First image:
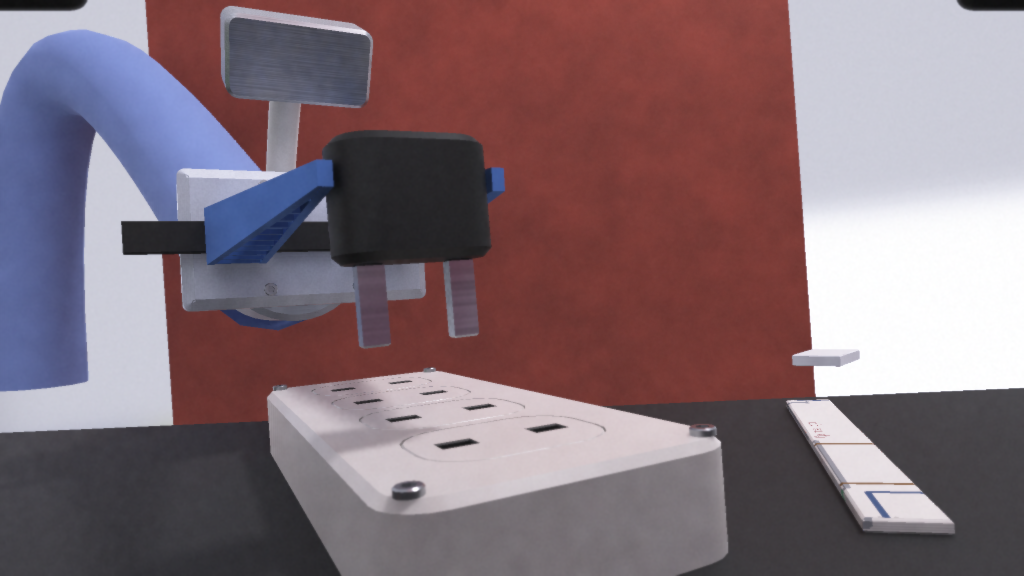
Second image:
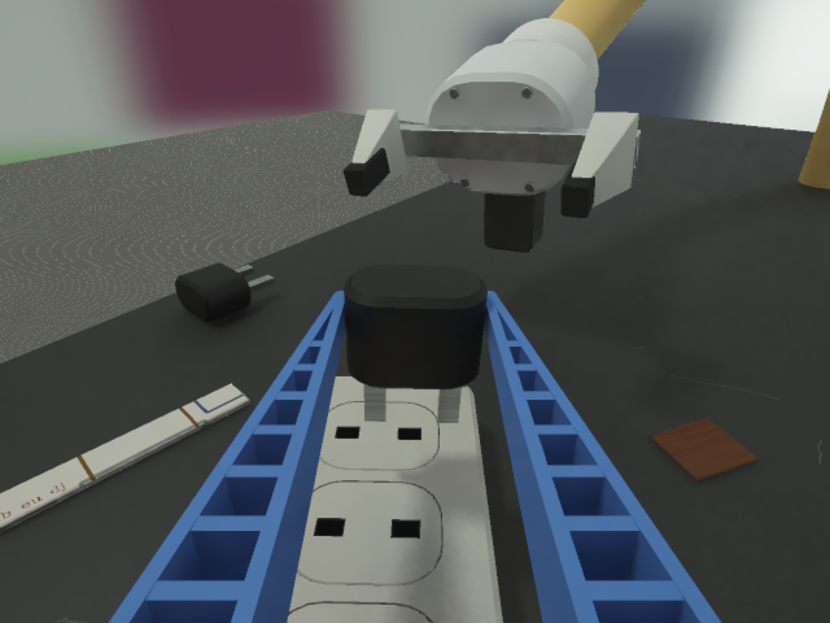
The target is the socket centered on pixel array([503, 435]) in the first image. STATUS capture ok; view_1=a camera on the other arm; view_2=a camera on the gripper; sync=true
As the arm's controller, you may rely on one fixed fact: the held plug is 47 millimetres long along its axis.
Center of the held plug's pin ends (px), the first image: [421, 341]
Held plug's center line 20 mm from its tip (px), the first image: [414, 256]
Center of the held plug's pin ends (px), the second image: [411, 418]
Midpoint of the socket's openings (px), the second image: [378, 433]
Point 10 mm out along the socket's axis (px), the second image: [377, 411]
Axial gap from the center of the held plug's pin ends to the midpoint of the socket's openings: 21.4 mm
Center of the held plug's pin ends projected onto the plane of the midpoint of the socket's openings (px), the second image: [411, 469]
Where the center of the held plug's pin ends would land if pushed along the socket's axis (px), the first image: [427, 432]
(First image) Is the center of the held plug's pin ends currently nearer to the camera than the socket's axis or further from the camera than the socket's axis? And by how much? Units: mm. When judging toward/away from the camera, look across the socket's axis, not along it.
Further, 11.1 mm
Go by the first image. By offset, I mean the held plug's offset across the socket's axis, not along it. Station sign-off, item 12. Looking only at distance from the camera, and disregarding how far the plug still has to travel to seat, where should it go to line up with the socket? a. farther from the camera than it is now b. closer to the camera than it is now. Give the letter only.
b
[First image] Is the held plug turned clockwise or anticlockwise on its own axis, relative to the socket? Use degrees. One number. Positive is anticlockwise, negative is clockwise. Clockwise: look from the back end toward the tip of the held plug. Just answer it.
+1.0
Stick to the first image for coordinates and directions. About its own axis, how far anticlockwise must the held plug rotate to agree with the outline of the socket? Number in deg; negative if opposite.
-1.0
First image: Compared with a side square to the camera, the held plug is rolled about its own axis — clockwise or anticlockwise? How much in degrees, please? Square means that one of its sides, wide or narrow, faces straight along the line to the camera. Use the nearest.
Anticlockwise, 18.8°
